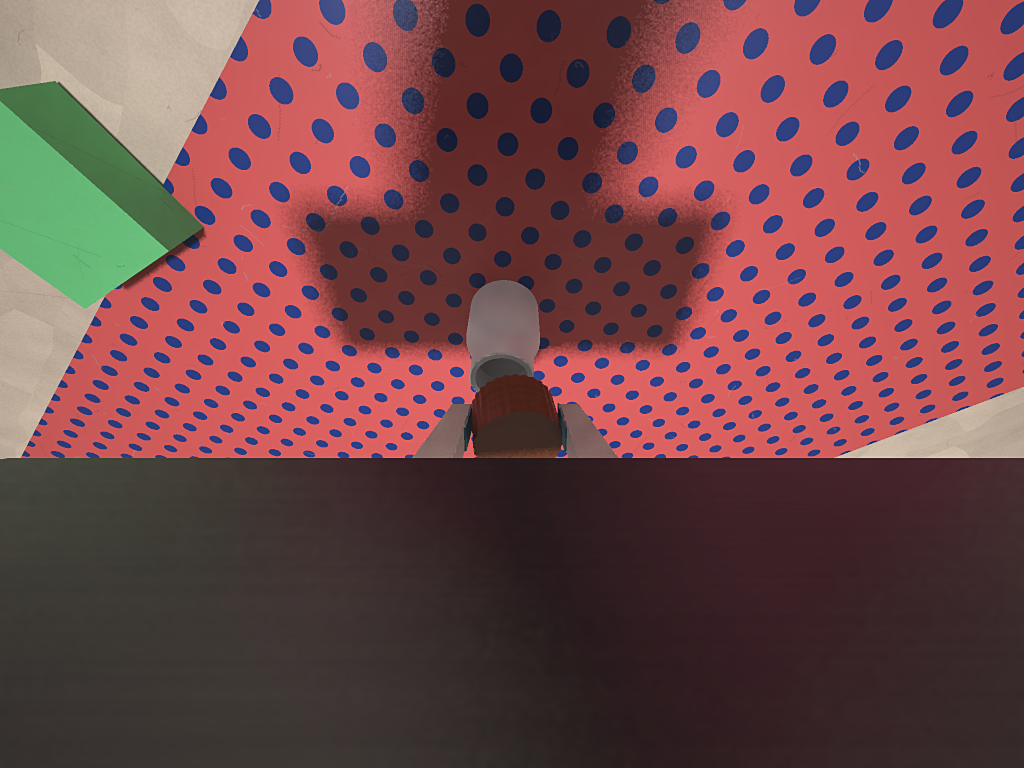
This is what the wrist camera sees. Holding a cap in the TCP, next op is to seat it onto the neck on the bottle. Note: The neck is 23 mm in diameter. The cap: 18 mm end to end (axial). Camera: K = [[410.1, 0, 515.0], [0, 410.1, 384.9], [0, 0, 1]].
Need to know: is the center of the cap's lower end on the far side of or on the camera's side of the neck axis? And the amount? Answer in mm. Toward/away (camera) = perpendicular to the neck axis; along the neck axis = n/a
Far side, 4.0 mm
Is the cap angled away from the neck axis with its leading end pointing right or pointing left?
Left
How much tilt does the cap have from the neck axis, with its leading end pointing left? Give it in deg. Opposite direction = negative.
+7
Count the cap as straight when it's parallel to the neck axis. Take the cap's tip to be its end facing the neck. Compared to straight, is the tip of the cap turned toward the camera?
No
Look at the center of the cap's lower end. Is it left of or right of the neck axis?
Right
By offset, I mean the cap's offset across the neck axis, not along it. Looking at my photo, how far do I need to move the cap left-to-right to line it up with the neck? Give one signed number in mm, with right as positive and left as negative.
-3.9 mm
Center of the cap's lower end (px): [512, 407]
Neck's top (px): [501, 379]
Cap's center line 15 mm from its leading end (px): [517, 438]
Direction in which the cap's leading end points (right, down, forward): [-0.12, -0.62, 0.77]
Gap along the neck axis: 9.8 mm
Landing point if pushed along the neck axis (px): [512, 387]
